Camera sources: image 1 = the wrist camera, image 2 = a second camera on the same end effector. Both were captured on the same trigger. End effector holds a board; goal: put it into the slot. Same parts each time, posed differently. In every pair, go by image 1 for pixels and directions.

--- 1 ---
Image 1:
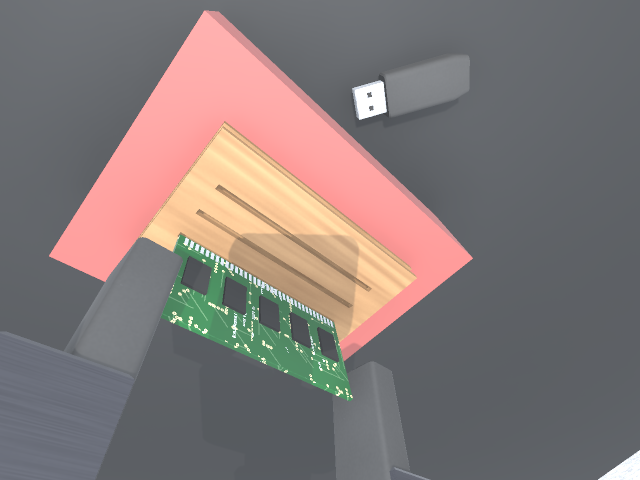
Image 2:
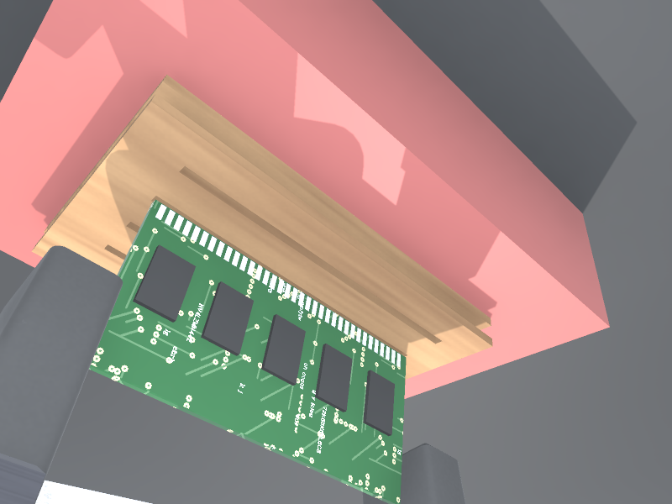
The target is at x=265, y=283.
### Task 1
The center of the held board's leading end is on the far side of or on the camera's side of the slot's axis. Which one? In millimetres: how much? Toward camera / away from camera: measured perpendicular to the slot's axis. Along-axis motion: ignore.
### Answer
0 mm
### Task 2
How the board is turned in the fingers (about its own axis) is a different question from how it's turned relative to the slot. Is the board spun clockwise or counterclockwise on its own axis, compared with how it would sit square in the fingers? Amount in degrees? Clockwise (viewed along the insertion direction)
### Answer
0 degrees
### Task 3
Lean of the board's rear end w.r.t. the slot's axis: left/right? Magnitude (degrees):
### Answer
0 degrees
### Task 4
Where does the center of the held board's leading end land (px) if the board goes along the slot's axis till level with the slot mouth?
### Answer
x=265, y=283

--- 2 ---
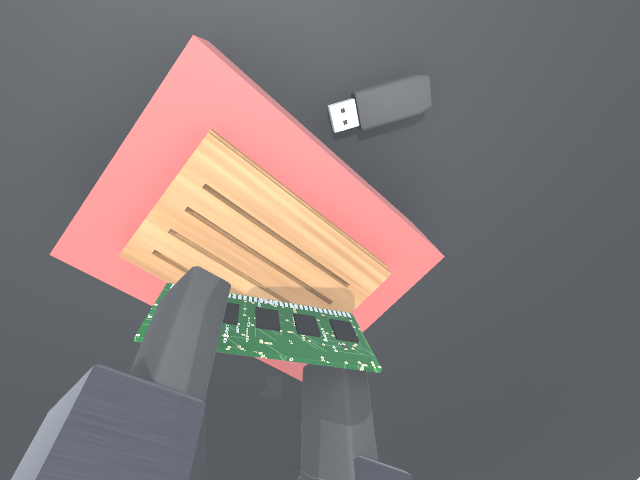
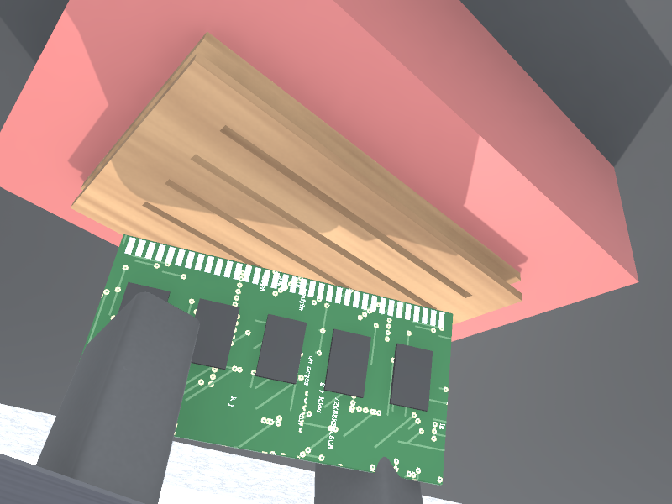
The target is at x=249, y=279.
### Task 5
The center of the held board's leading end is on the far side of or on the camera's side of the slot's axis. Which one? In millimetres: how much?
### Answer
far side, 2 mm
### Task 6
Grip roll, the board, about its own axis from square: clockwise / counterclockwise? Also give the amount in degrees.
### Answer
counterclockwise, 24 degrees
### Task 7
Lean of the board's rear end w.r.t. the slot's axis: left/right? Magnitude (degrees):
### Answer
0 degrees
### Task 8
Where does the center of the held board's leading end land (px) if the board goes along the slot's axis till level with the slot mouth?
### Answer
x=264, y=283

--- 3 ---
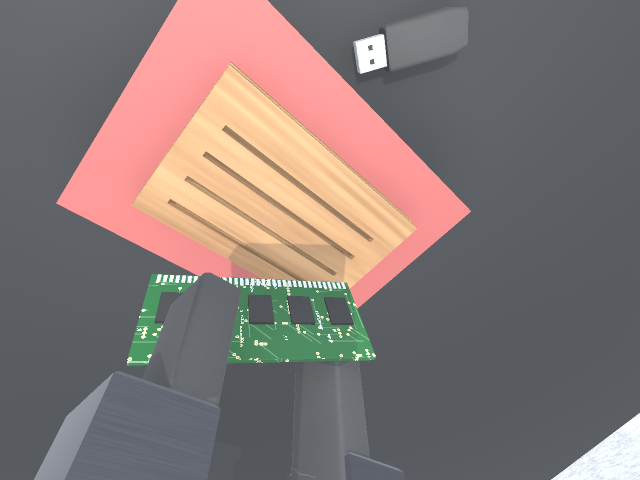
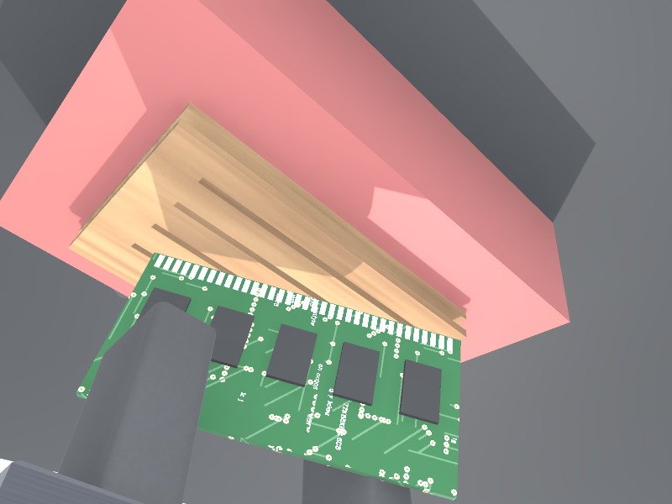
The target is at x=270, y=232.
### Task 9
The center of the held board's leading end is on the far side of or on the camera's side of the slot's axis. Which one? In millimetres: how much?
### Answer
far side, 12 mm
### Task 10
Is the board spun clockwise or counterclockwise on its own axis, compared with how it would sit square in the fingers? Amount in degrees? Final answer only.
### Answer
counterclockwise, 30 degrees
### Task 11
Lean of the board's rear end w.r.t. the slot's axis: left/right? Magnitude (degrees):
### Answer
right, 2 degrees
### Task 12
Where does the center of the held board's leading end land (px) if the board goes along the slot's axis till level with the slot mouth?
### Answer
x=256, y=258
